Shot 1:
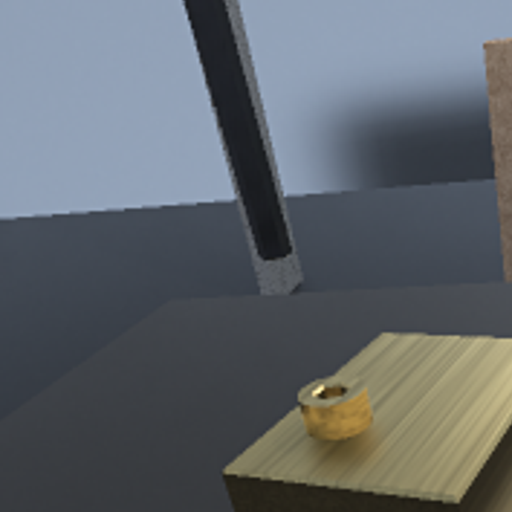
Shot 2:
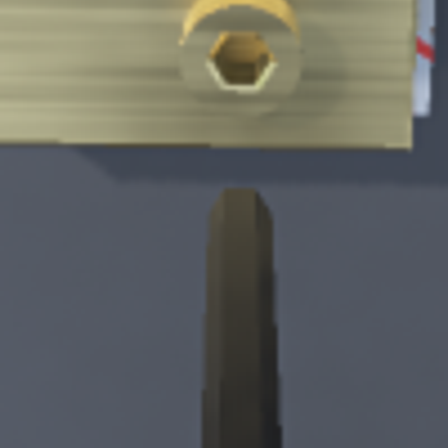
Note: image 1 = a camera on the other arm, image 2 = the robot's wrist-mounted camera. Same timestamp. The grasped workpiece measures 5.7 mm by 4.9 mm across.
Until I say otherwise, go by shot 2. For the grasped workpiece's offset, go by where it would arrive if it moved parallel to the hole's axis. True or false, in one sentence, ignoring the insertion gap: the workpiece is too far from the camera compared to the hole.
True, it is too far from the camera.

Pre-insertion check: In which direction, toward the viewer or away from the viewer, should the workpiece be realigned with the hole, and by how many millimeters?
Toward the viewer, 5 mm

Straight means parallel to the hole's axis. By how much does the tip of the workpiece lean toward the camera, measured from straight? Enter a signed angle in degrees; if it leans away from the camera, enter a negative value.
2°
